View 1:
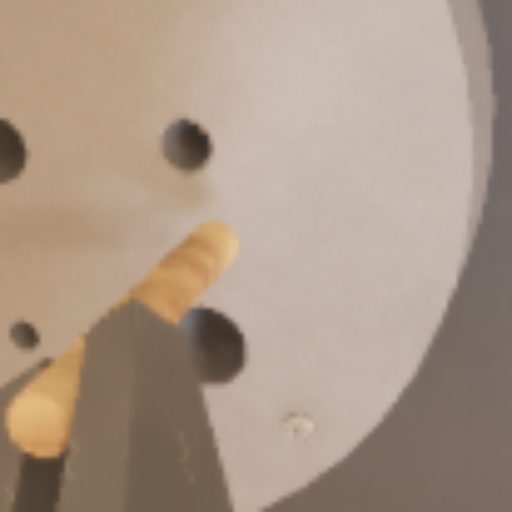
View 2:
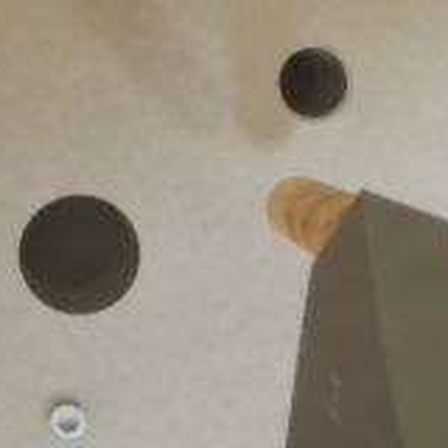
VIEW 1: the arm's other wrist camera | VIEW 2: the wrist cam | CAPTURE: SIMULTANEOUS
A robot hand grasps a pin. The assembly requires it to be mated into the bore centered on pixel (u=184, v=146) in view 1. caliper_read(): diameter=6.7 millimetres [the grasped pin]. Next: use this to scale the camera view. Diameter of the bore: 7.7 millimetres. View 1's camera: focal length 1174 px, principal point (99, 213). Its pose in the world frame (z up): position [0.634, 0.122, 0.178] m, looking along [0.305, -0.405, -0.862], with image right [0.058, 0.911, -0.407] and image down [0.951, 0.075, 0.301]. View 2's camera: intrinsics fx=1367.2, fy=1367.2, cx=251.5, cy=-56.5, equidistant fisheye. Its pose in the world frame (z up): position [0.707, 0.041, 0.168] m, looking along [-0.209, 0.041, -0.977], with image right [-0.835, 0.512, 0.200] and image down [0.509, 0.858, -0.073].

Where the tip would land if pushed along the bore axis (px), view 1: (239, 218)
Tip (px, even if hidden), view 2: (297, 207)
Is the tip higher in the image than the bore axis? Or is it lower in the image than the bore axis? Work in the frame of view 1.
Lower
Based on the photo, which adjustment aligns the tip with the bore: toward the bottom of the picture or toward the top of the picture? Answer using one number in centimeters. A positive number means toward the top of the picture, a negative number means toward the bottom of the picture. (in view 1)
+0.98
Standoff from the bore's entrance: 1.09 cm
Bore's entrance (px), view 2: (314, 82)
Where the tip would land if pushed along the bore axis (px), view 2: (273, 196)
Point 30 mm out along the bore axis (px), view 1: (100, 208)
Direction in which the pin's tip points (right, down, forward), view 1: [0.38, -0.28, 0.88]
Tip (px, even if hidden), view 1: (215, 242)
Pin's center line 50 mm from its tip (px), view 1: (67, 395)
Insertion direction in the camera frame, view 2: [-0.20, 0.07, 0.98]
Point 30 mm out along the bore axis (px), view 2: (398, 91)
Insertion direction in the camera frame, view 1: [0.41, -0.30, 0.86]
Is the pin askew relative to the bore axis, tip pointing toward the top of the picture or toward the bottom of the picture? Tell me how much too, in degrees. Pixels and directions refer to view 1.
Down, 1°
